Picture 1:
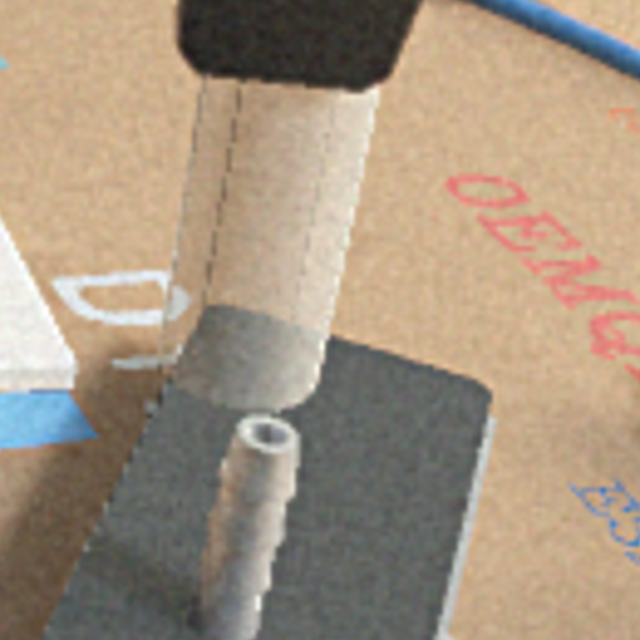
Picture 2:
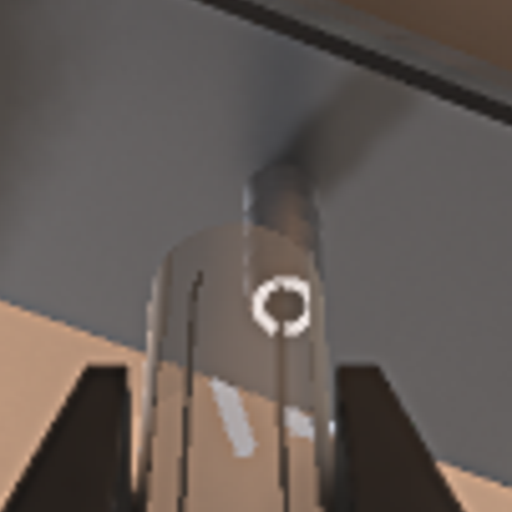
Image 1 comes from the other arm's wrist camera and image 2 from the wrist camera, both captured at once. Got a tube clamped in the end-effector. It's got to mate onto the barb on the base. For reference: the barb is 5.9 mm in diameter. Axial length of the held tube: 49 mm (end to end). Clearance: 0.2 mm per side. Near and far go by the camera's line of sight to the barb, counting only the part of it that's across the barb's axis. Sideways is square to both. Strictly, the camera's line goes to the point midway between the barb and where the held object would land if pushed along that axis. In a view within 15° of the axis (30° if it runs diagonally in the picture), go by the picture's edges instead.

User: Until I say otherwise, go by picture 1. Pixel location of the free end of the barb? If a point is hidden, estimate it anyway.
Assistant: x=268, y=434

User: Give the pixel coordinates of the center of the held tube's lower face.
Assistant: x=236, y=367

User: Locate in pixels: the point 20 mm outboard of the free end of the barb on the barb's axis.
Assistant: x=323, y=197

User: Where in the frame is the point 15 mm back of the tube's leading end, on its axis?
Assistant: x=272, y=180

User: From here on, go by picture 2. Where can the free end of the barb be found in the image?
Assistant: x=285, y=306

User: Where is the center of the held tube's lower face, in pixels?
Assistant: x=237, y=299

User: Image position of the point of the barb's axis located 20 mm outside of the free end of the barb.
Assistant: x=290, y=451

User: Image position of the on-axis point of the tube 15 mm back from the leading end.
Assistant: x=235, y=406

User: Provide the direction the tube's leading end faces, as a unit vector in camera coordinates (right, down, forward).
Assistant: [0.01, -0.50, 0.87]

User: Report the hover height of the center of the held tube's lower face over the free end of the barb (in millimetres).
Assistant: 7.7

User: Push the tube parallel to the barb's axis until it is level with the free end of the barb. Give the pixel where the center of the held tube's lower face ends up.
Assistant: x=237, y=248

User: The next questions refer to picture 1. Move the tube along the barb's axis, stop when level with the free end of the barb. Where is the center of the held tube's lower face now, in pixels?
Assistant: x=216, y=456

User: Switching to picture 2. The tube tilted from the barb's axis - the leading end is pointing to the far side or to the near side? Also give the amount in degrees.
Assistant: 1° to the far side

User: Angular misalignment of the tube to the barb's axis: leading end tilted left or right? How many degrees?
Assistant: 0°

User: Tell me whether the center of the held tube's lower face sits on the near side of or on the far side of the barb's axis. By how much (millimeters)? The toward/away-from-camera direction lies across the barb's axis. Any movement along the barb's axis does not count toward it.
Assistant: 4.6 mm to the near side

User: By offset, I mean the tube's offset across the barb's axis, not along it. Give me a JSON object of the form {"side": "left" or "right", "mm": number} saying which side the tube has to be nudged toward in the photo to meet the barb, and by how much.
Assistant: {"side": "right", "mm": 3.2}

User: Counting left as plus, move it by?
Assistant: -3.2 mm
